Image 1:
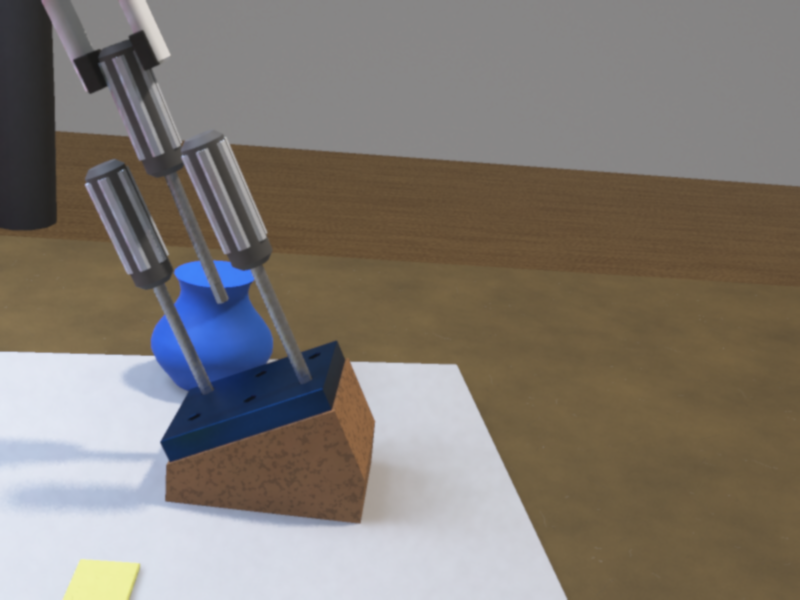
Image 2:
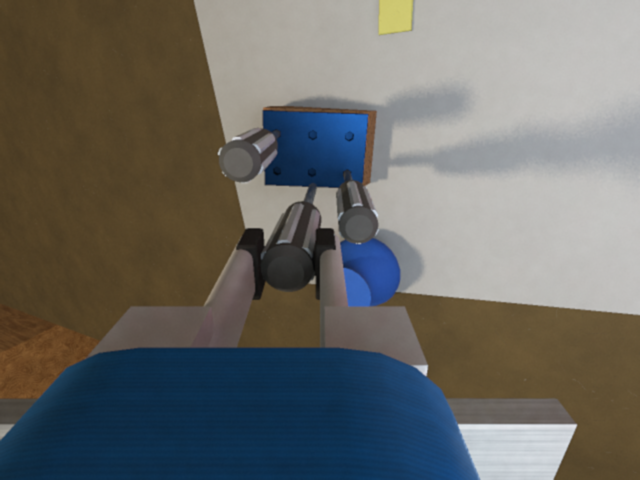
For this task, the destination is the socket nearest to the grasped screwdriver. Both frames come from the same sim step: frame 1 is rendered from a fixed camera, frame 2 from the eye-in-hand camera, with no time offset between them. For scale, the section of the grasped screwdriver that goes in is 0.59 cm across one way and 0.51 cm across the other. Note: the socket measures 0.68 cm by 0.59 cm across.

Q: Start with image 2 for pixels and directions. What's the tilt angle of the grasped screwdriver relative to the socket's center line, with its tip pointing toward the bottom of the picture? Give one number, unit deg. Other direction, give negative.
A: +1
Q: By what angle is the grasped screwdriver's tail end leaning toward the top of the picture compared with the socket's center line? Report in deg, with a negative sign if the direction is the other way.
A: +1
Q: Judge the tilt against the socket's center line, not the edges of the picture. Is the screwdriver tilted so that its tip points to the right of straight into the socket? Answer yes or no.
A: yes
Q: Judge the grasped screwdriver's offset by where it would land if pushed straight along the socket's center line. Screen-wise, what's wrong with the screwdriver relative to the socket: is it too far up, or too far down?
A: It's too far down on the screen.
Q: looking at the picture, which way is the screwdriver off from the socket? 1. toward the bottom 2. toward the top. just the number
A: 1
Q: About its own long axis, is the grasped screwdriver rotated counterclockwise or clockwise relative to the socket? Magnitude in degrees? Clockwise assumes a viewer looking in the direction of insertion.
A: Hard to tell from this view: probably between 25 degrees clockwise and 6 degrees counterclockwise. A closer look or another angle would help.
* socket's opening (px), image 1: (260, 373)
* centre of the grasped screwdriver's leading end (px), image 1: (223, 301)
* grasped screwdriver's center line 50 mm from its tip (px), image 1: (182, 202)
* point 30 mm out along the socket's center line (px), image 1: (235, 317)
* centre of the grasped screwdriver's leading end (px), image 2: (313, 186)
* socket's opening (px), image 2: (312, 172)
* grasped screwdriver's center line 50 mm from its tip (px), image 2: (306, 208)
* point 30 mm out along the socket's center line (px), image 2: (310, 181)
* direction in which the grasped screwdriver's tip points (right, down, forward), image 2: [0.06, -0.39, 0.92]
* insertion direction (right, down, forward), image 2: [0.02, -0.40, 0.92]
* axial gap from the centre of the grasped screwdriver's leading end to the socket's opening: 39.0 mm
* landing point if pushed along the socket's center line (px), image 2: (315, 174)
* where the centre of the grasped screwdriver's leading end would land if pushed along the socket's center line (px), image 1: (256, 374)
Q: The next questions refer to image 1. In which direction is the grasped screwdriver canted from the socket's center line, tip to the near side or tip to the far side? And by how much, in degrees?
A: far side, 1 degree
